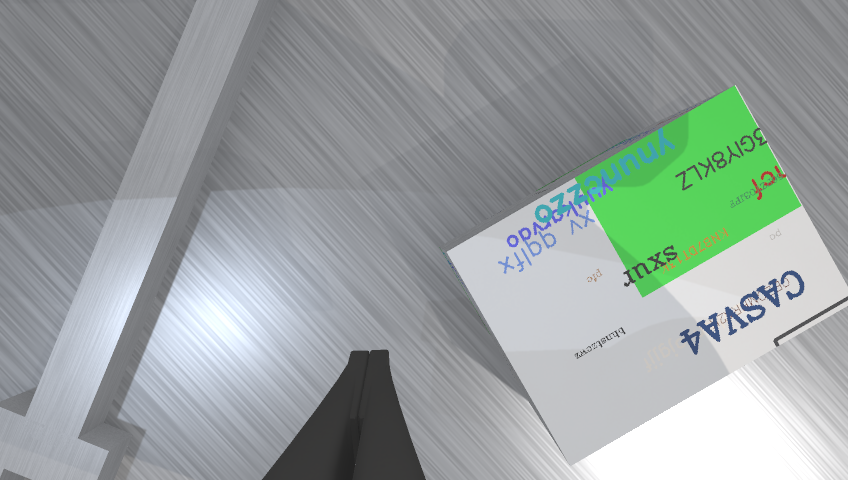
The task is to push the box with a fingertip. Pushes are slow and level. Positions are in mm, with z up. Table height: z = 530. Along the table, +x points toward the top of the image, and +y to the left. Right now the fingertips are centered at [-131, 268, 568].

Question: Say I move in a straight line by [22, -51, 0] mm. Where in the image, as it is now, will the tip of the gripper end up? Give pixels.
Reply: [528, 302]

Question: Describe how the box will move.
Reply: It slides along with almost no turn.
